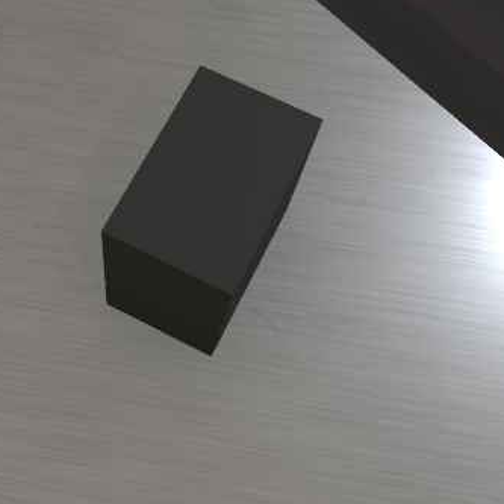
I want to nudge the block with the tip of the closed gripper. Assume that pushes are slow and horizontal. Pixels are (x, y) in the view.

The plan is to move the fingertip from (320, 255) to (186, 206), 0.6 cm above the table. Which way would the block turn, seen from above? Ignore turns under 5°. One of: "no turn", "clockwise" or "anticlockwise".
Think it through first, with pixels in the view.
In the view, it goes mostly left.
The center of mass is at (206, 219). Projected to the push's height, it's at (199, 250).
The push's line passes above the center of mass.
Pushing left, above the center of mass, turns it counterclockwise.
Answer: anticlockwise
